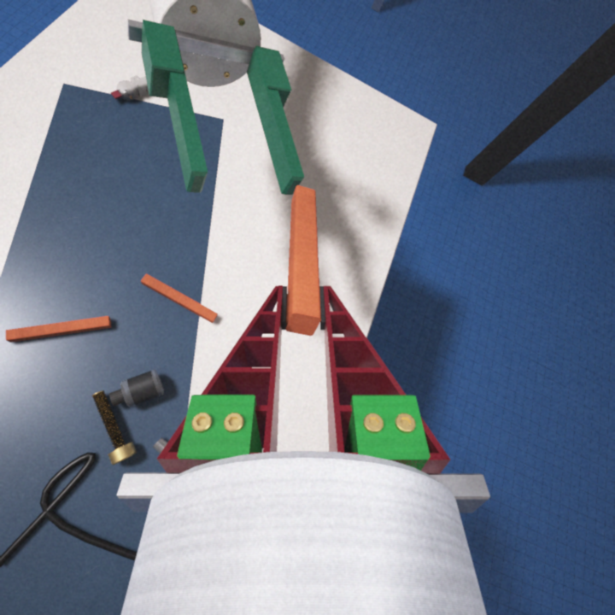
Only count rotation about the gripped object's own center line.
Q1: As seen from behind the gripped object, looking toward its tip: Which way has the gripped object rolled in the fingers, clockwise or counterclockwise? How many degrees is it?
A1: Clockwise, 17°

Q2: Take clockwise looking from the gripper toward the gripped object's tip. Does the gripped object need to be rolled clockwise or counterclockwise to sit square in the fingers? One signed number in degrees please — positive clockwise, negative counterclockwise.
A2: -17

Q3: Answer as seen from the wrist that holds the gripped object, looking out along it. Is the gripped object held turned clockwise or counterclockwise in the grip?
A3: Clockwise

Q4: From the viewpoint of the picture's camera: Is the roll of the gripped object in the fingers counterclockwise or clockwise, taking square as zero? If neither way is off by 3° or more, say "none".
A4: Clockwise
